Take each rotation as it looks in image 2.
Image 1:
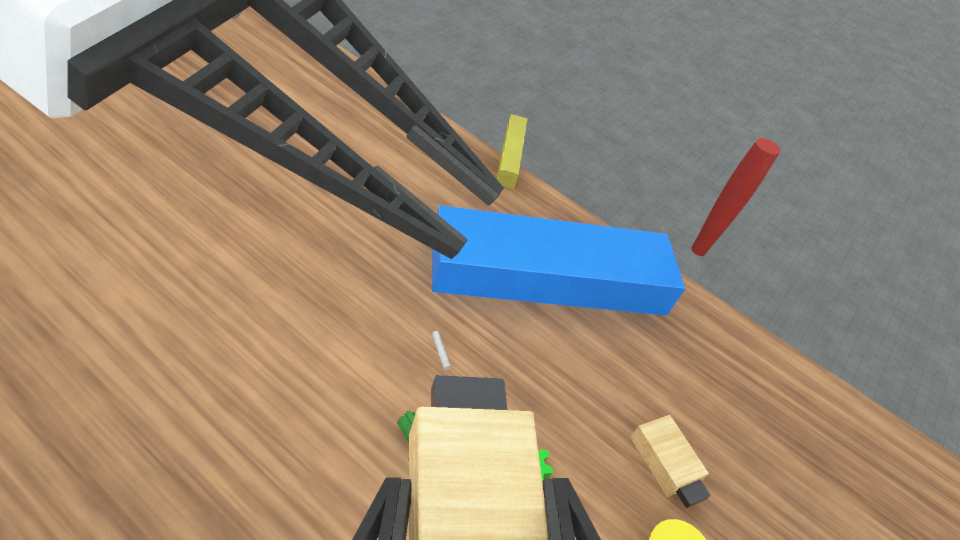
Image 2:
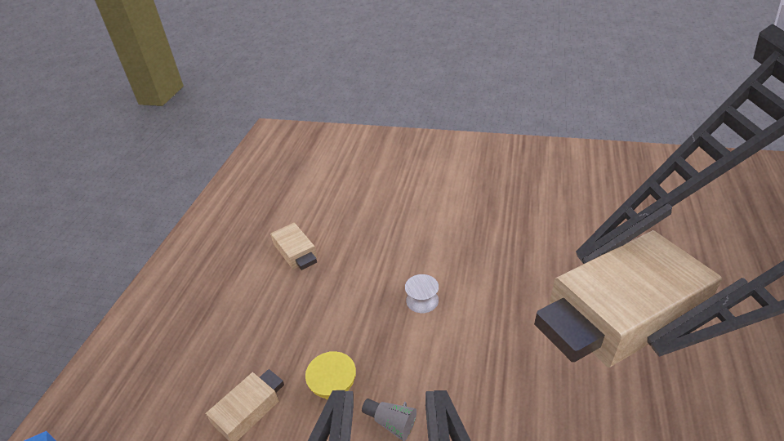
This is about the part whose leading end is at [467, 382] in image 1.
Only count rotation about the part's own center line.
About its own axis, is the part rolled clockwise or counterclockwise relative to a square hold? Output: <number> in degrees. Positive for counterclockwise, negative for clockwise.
12
